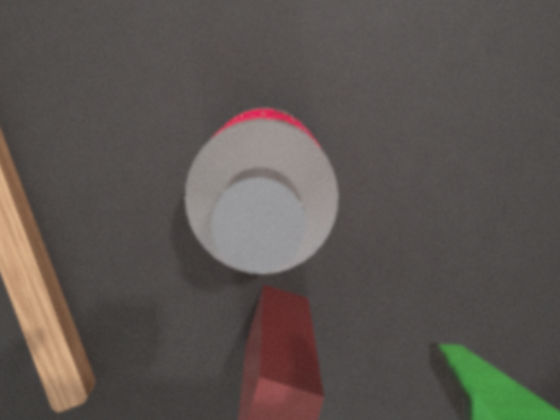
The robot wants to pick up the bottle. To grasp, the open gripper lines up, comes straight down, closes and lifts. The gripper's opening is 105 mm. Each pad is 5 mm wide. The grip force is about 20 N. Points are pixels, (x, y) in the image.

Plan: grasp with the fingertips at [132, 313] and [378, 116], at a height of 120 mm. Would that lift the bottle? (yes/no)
yes
